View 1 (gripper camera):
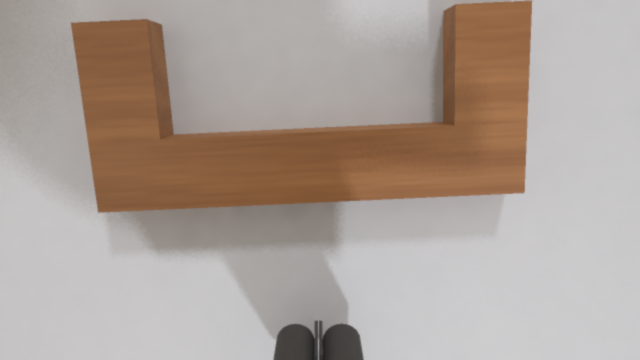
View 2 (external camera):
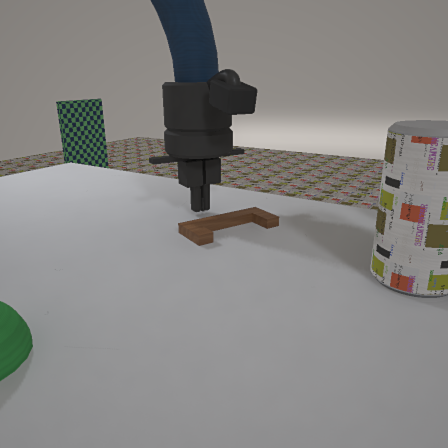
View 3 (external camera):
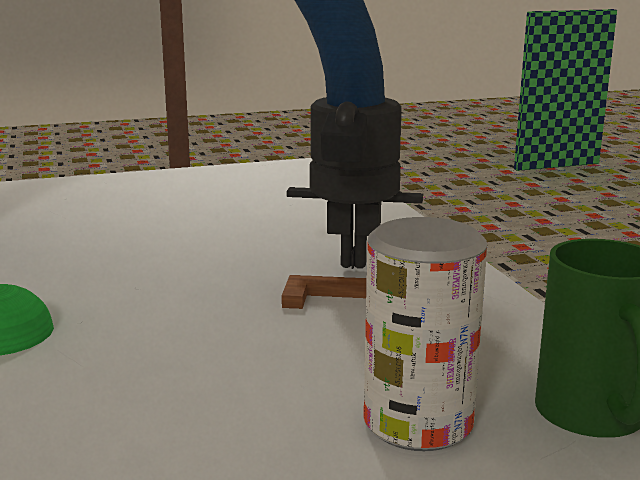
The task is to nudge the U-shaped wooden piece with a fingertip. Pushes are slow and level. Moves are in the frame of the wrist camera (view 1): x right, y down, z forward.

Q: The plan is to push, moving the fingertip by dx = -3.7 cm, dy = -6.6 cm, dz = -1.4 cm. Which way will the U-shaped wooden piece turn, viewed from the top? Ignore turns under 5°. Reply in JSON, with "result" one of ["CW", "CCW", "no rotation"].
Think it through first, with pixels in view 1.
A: The push goes from [318, 346] to [160, 88].
In view 1, it goes mostly up.
The center of mass is at [307, 133].
The push's line passes left of the center of mass.
Pushing up, left of the center of mass, turns it clockwise.
Answer: {"result": "CW"}
